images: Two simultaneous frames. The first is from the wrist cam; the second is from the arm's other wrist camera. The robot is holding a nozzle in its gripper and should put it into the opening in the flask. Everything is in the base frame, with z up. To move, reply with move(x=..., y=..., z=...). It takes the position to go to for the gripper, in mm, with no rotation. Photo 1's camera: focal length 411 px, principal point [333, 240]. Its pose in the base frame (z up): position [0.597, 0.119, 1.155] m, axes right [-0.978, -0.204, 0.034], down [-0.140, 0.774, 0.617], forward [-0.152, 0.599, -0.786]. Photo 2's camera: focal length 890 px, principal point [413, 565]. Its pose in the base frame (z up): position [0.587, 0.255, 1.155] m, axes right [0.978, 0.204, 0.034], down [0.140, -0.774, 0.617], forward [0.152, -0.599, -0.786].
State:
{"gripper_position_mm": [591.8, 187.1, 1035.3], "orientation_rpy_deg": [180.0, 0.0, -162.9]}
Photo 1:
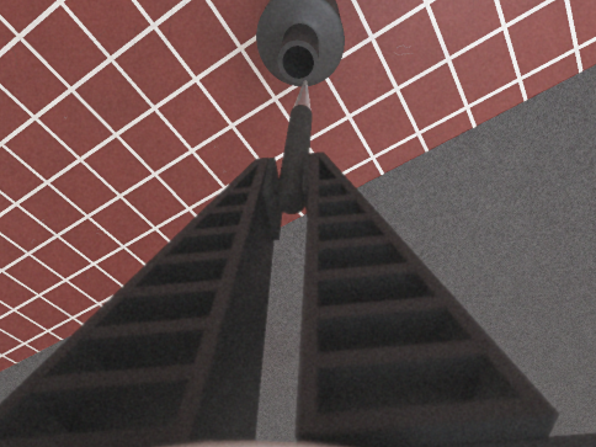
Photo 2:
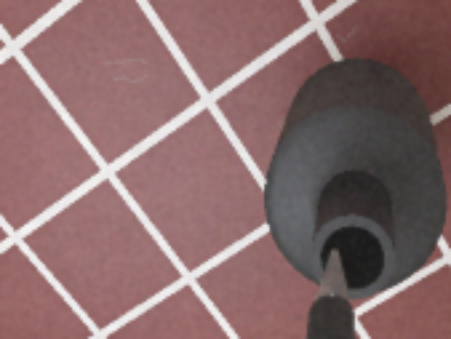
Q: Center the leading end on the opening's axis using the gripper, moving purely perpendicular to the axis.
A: move(x=596.6, y=182.2, z=1035.3)
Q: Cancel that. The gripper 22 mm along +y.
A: move(x=591.8, y=209.1, z=1035.3)
